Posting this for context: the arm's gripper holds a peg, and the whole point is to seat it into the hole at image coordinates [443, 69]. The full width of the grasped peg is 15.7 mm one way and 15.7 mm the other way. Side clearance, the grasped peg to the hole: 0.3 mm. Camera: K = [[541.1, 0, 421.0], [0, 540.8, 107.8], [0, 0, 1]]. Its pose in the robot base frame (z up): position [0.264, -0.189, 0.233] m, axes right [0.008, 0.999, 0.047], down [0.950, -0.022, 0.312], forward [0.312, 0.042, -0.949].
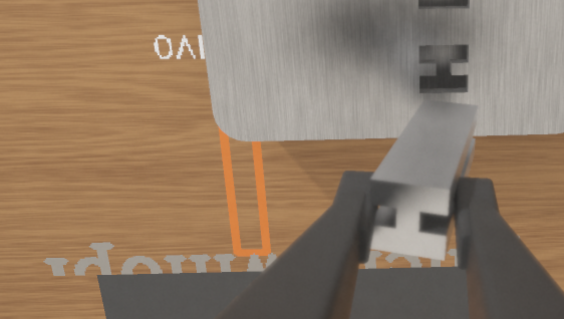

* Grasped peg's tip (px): [449, 127]
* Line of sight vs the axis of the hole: 15 degrees
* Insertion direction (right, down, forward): [-0.05, -0.31, 0.95]
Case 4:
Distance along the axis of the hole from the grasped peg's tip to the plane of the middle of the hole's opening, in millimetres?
Hard to tell from nearly end-on: probably 14 to 32 mm. A side view would settle it.
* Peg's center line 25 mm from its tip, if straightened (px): [458, 162]
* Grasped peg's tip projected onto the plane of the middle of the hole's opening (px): [442, 102]
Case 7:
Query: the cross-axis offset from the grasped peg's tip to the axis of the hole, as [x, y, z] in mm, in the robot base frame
[-11.4, 0.5, 0.0]
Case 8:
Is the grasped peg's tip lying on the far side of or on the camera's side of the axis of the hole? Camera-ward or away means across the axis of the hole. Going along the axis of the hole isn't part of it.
Far side
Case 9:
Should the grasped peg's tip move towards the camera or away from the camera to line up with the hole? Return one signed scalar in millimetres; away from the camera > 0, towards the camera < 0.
-11
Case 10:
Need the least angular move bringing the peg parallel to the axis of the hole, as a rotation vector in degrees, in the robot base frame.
[-14, 1, 0]
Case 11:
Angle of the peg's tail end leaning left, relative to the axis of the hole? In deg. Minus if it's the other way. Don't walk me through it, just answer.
13
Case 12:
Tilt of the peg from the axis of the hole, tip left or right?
Right
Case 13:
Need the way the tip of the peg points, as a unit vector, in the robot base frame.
[0.01, 0.24, -0.97]
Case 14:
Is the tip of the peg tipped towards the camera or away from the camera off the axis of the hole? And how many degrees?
5 degrees away
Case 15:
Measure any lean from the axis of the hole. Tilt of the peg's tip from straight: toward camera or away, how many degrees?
Away, 5°
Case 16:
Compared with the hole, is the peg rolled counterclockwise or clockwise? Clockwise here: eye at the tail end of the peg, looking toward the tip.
Clockwise
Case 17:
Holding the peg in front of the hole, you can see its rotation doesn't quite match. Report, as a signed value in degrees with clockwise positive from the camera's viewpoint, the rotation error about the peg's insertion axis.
+3 degrees
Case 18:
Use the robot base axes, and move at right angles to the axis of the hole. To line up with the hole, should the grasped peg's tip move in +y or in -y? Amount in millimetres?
1 mm +y
